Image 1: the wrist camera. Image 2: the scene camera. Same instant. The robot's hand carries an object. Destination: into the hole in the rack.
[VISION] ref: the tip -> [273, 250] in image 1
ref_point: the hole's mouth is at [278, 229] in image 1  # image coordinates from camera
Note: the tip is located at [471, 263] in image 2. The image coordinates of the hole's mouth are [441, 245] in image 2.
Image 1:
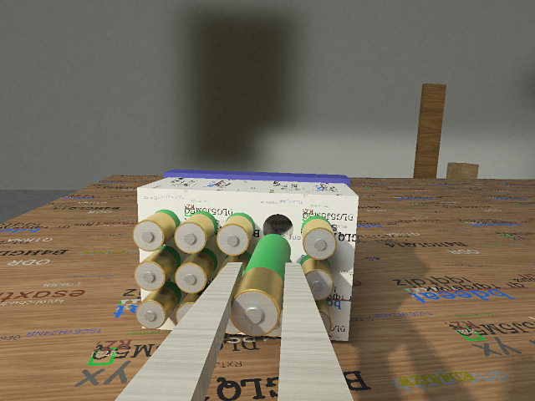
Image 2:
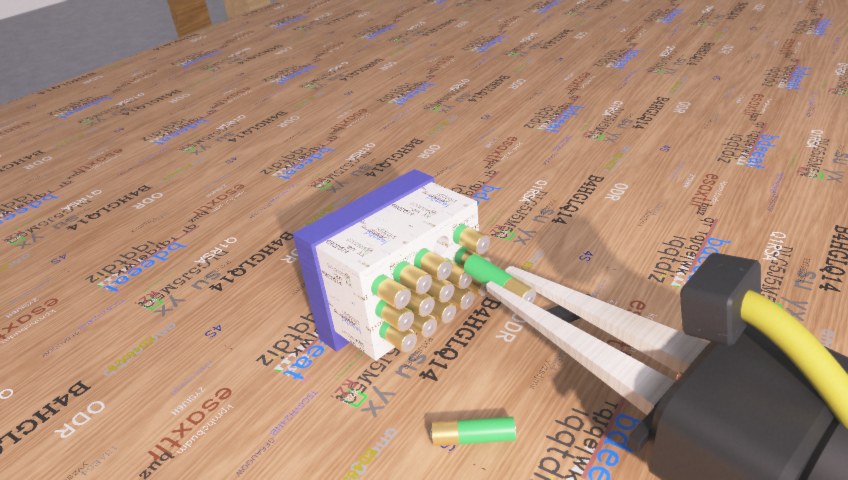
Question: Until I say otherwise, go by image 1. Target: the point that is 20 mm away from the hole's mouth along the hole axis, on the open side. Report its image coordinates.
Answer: [276, 240]
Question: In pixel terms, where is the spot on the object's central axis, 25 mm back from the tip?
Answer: [265, 275]
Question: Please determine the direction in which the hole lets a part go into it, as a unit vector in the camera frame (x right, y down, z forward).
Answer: [0.07, -0.18, 0.98]
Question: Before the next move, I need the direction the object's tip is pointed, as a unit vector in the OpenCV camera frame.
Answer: [0.12, -0.21, 0.97]
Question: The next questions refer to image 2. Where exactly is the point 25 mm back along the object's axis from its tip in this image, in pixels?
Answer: [498, 280]
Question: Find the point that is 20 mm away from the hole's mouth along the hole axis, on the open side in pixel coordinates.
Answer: [462, 256]
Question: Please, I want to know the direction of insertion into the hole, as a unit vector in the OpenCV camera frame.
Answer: [-0.70, -0.36, 0.62]
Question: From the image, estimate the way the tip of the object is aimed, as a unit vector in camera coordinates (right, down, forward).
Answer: [-0.66, -0.42, 0.62]
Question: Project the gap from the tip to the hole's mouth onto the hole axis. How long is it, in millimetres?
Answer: 28.1 mm
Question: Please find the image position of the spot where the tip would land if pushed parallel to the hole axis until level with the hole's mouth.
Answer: [440, 248]
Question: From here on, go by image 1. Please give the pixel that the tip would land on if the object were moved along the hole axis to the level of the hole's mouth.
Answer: [276, 232]
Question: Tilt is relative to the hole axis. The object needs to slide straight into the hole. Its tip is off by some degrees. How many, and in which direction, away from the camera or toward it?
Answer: 2.8 degrees, toward the camera.
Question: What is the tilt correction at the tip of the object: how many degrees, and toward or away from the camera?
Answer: 2.8° away from the camera
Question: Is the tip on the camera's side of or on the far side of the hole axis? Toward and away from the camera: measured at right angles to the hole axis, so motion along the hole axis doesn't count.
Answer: far side
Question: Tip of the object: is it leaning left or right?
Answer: Right.
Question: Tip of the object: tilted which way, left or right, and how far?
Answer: 2.8° to the right
